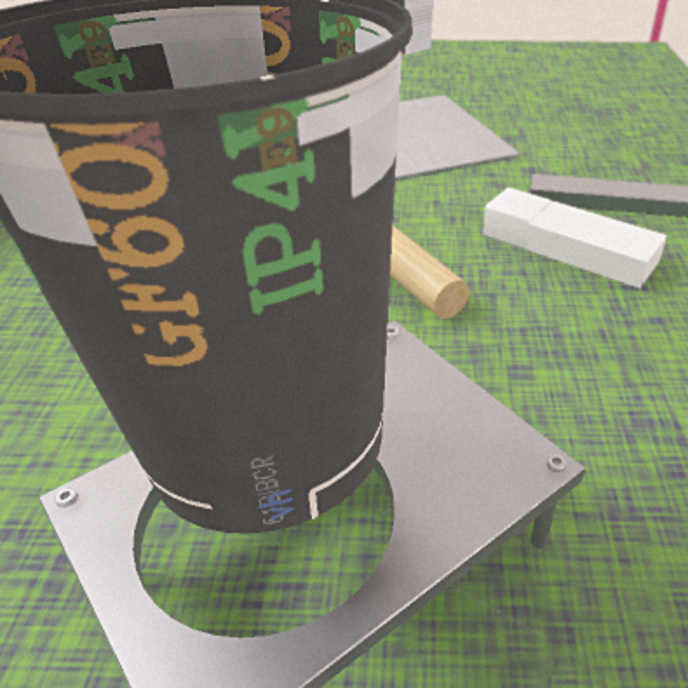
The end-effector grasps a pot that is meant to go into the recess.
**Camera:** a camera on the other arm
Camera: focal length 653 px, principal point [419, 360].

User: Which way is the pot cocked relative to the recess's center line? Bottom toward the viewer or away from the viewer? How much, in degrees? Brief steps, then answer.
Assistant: Bottom at [268, 439]
50 mm back along its center line: [226, 252]
If it were straight, that would be at [229, 259]
The difference has a component of 7.8 px away from the viewer
At about 2.83 px/mm, that's 7.8 / 2.83 = 2.8 mm
Its back end leans asin(2.8 / 50) = 3° that way, so its bottom points toward the viewer
Final answer: toward, 3°

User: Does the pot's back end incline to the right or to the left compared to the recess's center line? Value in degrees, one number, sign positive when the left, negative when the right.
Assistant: 0

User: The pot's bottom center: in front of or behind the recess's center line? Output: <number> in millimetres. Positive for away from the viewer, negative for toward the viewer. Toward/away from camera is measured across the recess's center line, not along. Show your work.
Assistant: Bottom at [268, 439], recess at [267, 512]
Gap along the axis ≈ 18.1 mm
Pushed straight in, it lands at [278, 486]
Its miss has a component of 22.0 px away from the viewer
Scale that way ≈ 3.18 px/mm
Offset = 22.0 / 3.18 = 6.9 mm
Final answer: 6.9
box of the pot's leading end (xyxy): [150, 367, 381, 533]
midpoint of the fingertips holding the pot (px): [190, 88]
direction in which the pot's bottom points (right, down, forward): [0.01, 0.78, 0.62]
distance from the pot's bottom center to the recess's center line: 8.1 mm
